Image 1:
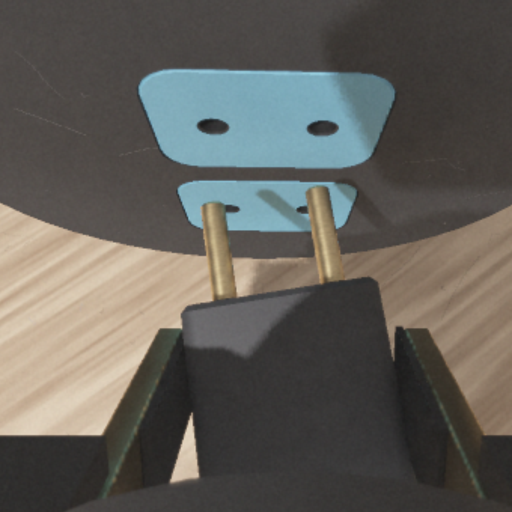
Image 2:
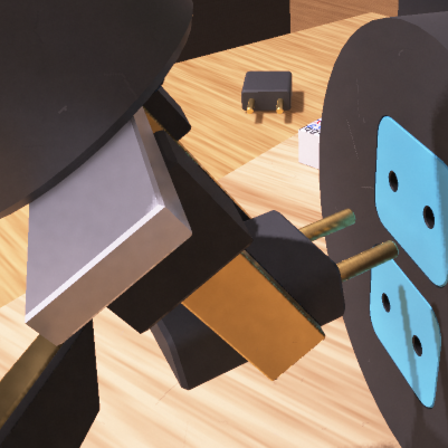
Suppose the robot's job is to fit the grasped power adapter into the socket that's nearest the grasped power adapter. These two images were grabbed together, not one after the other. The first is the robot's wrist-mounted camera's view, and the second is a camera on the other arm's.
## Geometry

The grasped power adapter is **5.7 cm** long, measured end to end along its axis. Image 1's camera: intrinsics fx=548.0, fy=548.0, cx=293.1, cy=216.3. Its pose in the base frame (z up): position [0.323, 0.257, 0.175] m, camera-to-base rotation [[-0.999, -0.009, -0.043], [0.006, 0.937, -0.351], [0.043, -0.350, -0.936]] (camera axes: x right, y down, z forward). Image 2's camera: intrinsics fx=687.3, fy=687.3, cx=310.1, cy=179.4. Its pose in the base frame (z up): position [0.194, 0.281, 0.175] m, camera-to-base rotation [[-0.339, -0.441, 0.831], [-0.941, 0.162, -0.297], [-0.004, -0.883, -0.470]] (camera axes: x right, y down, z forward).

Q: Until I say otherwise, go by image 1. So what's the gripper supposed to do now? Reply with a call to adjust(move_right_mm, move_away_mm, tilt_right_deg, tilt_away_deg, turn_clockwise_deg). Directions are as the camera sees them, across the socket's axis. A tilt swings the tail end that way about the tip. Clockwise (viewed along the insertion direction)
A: adjust(0.5, -7.7, -9, -7, 3)
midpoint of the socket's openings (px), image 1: (268, 127)
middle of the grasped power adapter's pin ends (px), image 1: (264, 195)
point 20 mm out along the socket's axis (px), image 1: (266, 237)
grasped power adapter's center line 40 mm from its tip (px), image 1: (300, 427)
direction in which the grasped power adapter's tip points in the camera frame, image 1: [-0.16, -0.96, 0.22]
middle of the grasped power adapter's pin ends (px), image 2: (372, 230)
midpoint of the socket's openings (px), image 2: (410, 198)
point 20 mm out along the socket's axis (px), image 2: (334, 212)
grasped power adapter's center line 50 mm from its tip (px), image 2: (183, 313)
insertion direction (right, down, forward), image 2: [0.94, -0.16, 0.30]
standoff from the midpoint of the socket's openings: 9.6 mm
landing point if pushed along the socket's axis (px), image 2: (407, 223)
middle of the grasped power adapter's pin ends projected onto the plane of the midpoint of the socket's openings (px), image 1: (265, 148)
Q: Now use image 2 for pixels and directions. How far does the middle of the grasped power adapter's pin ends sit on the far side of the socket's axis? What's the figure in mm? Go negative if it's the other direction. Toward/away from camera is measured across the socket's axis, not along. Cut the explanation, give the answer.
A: 4.7
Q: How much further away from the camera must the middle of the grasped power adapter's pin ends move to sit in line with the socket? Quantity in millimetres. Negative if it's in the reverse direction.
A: -4.7
